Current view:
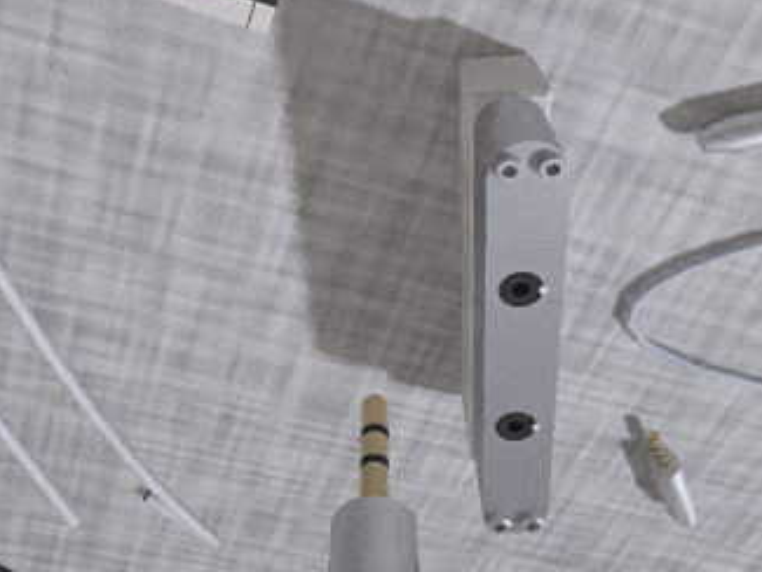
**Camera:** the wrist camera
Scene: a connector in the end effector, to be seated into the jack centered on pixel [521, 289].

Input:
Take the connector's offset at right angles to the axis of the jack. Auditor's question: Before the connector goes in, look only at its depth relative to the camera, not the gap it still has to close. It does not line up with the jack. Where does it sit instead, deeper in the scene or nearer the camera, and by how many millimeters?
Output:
Nearer the camera, 28 mm
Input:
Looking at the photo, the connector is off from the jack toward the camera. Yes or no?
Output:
Yes
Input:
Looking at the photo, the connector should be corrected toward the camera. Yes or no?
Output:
No
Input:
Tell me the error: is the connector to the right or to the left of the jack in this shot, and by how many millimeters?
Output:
To the left, 26 millimeters
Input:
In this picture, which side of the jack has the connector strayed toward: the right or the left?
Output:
It has strayed toward the left.
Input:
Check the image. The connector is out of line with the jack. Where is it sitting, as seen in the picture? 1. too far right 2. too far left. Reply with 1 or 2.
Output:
2
